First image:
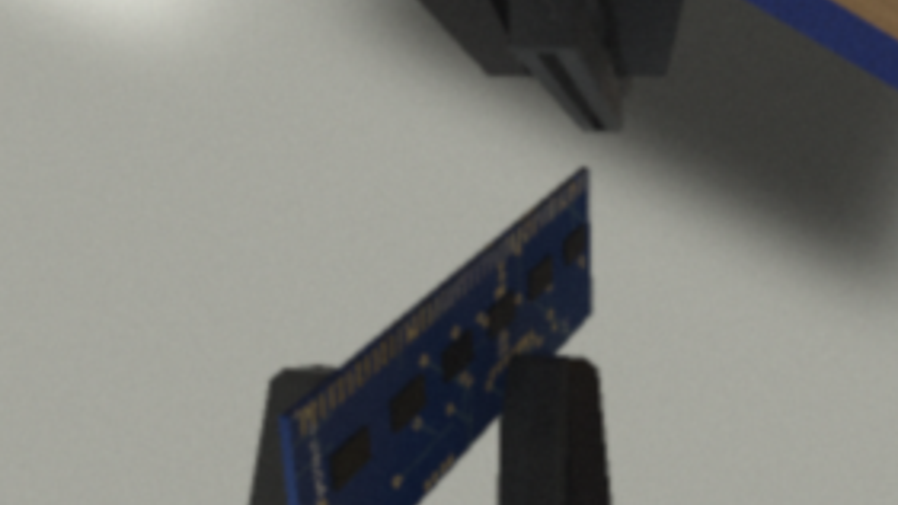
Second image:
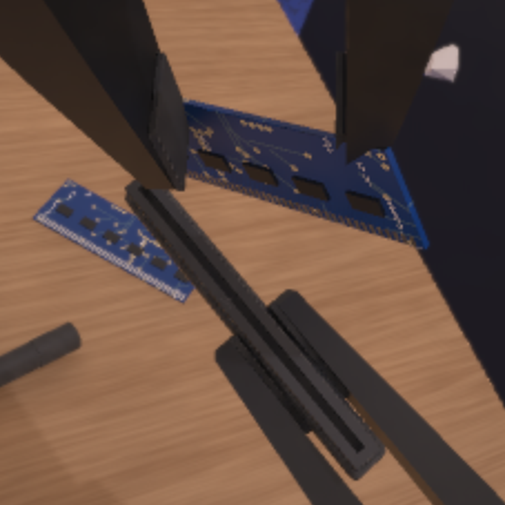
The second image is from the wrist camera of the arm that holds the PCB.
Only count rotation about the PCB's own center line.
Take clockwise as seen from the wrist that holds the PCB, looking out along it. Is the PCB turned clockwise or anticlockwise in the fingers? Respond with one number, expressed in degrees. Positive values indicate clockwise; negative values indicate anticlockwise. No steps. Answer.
31
